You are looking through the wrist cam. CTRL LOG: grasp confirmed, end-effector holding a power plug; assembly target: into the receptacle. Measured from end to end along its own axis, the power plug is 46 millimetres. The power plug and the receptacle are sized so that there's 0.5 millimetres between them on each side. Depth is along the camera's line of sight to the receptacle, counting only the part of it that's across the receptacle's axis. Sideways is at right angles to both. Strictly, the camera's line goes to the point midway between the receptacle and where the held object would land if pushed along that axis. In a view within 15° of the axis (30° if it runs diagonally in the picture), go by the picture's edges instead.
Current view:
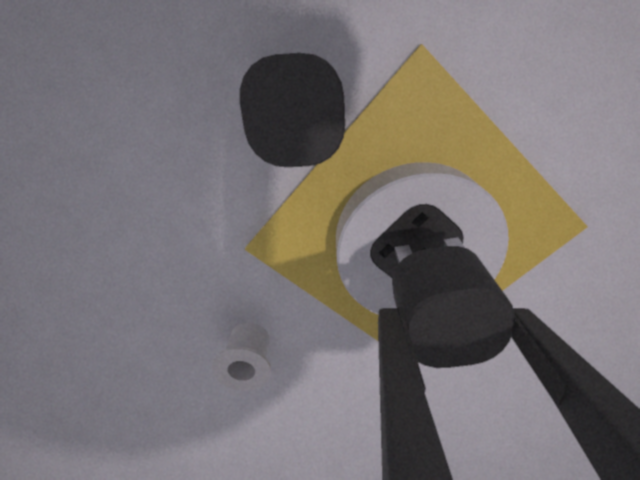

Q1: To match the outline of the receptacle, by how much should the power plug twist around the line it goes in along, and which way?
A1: Anticlockwise, 38.9°.
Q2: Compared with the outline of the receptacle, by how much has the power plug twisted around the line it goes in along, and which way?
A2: Clockwise, 38.9°.
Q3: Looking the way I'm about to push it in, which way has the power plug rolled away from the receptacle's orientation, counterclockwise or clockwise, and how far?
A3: Clockwise, 38.9°.
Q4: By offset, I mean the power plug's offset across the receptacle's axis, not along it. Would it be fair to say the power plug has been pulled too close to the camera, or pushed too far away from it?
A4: pushed
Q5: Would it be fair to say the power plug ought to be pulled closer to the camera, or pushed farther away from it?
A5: pulled
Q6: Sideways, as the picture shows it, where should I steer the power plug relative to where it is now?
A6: Further left
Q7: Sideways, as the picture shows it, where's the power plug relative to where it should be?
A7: Too far right
